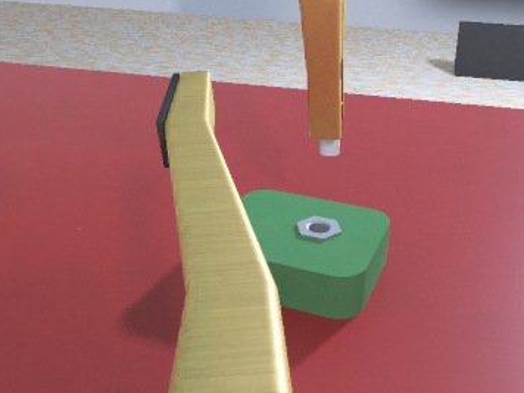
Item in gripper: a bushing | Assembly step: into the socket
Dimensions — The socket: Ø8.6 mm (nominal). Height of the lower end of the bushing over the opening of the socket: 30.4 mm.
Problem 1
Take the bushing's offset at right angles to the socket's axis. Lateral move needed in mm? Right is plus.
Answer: -3 mm

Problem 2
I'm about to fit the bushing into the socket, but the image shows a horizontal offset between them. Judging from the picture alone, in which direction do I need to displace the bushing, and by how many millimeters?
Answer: Left, 3 mm.
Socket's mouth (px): (318, 226)
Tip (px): (329, 152)
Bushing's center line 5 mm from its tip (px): (329, 140)
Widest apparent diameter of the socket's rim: 22 px
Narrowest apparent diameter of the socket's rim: 10 px
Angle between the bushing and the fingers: 7°
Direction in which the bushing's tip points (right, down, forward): [-0.04, 0.94, 0.33]
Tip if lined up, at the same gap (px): (322, 155)
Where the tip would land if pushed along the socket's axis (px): (325, 222)
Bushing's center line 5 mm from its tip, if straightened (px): (329, 140)
